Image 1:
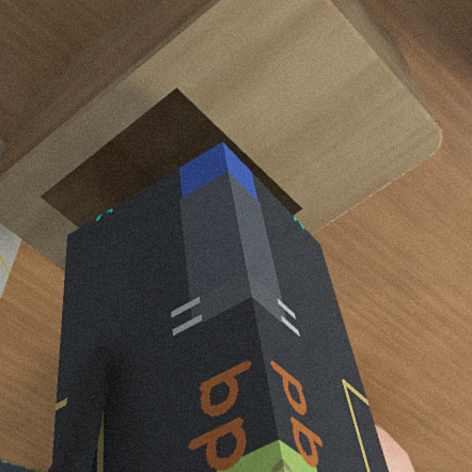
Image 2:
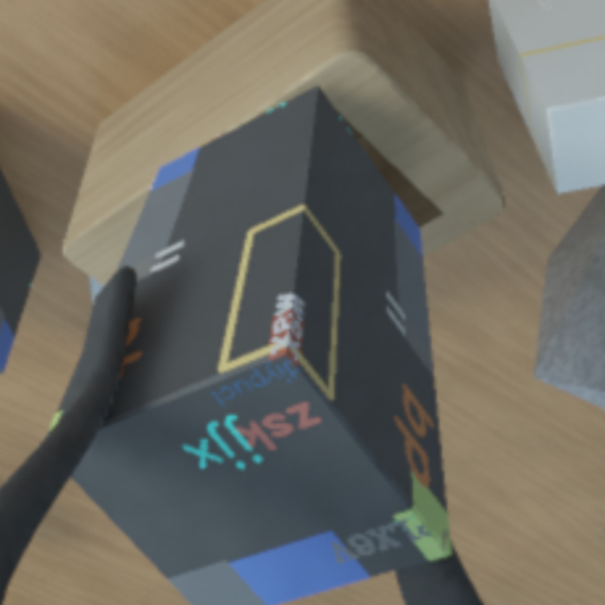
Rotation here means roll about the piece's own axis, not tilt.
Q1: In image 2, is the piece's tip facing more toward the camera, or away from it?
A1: Away

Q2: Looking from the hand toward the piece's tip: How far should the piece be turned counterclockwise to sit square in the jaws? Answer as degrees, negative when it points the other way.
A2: 23
